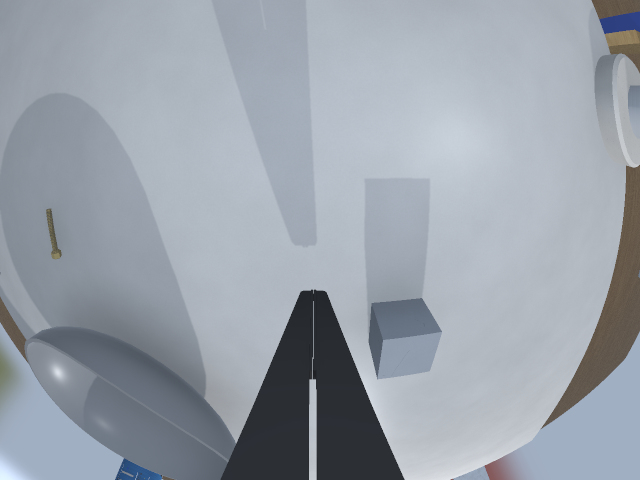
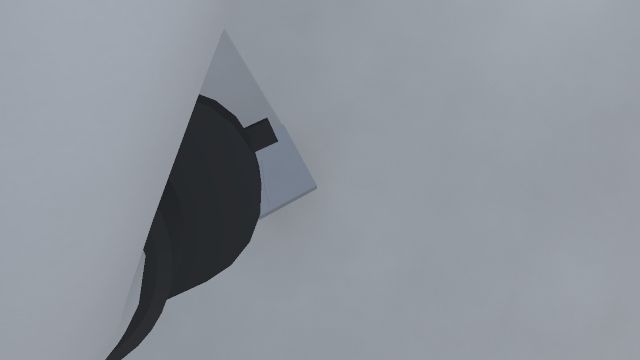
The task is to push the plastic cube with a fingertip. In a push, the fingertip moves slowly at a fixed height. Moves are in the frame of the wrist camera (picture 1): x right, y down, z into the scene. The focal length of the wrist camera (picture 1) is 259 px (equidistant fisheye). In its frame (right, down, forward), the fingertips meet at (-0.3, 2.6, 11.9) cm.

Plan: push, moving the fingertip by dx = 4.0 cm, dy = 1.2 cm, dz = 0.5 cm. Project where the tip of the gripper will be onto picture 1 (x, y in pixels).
(392, 314)

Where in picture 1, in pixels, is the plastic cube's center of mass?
(401, 338)

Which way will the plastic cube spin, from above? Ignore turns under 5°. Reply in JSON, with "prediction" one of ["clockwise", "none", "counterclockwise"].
{"prediction": "clockwise"}

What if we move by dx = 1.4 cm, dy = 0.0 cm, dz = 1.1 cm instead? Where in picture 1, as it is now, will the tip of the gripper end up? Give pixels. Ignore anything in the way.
(341, 290)

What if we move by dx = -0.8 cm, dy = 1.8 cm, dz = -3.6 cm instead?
(289, 366)

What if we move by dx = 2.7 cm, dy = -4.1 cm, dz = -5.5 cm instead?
(410, 184)
